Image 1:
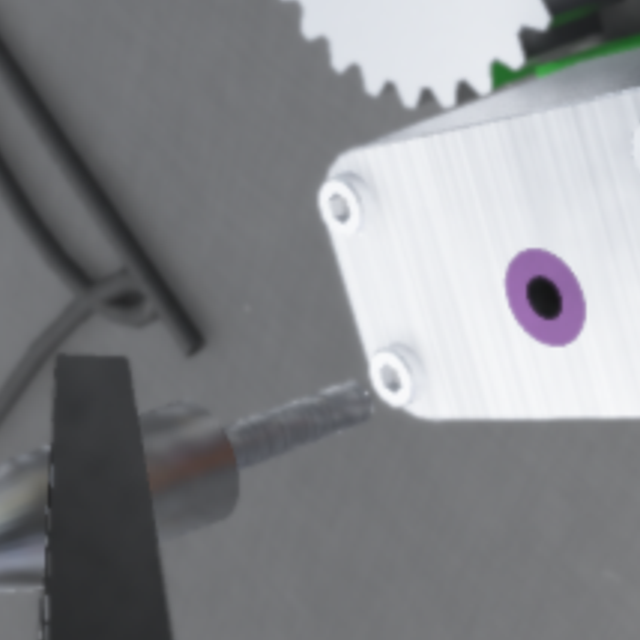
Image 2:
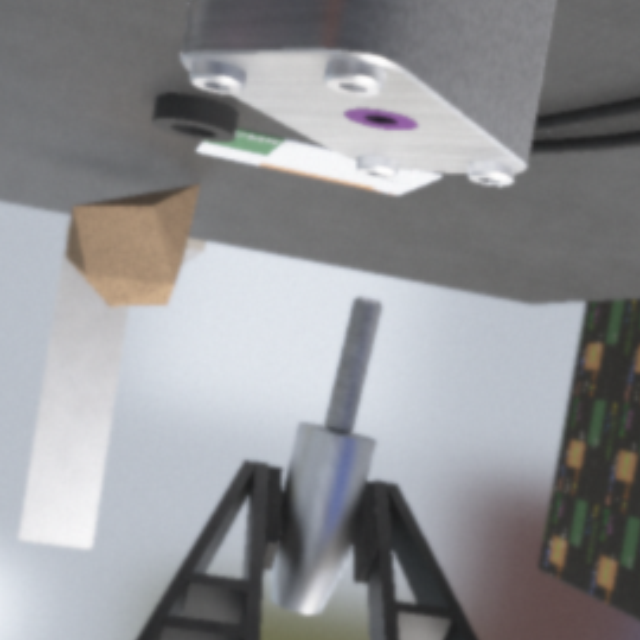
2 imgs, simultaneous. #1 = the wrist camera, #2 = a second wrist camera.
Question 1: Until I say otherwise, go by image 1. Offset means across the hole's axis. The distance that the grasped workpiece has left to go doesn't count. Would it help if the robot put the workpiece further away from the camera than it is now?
No
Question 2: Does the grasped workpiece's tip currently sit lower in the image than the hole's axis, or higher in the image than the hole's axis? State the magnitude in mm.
Lower, 1 mm
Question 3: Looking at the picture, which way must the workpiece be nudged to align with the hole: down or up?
Up
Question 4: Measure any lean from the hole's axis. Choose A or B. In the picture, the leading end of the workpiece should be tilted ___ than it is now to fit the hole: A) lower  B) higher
B
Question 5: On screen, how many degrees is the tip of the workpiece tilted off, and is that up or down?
4.1°, down
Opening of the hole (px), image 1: (544, 297)
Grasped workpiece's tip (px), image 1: (361, 400)
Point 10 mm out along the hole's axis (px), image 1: (470, 332)
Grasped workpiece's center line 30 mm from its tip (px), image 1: (80, 504)
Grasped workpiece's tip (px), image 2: (369, 298)
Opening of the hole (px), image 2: (381, 119)
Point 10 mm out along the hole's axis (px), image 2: (368, 196)
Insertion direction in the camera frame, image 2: [0.17, -0.98, -0.05]
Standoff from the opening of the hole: 23 mm
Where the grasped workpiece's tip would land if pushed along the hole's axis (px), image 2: (398, 123)
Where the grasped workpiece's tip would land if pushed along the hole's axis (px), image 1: (537, 316)
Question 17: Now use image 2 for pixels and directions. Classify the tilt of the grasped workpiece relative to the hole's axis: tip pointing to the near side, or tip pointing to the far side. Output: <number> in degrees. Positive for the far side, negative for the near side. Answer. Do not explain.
-2.0
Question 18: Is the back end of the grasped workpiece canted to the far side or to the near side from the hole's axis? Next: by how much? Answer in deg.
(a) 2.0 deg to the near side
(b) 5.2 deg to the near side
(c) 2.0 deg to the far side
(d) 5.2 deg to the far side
c
